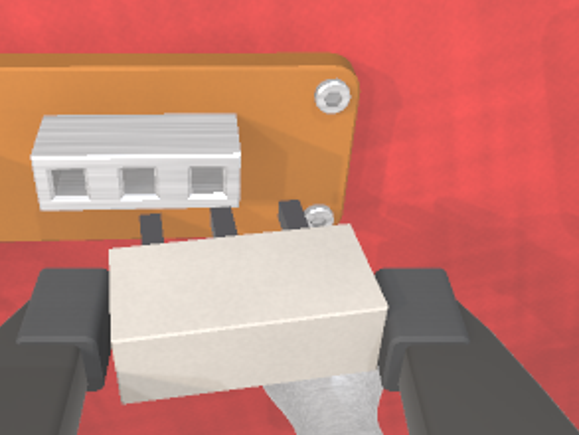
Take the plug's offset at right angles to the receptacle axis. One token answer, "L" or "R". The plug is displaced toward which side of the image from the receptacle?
R

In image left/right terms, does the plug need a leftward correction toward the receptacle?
Yes

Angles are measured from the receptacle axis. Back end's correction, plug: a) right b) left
b

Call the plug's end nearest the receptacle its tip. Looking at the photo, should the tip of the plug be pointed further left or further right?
It should be pointed further right.

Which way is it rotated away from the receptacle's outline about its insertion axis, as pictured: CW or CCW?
CCW

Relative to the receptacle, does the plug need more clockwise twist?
Yes.

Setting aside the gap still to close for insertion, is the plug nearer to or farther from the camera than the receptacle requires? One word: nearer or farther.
farther

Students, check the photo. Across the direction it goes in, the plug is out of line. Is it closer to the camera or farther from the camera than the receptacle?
Farther
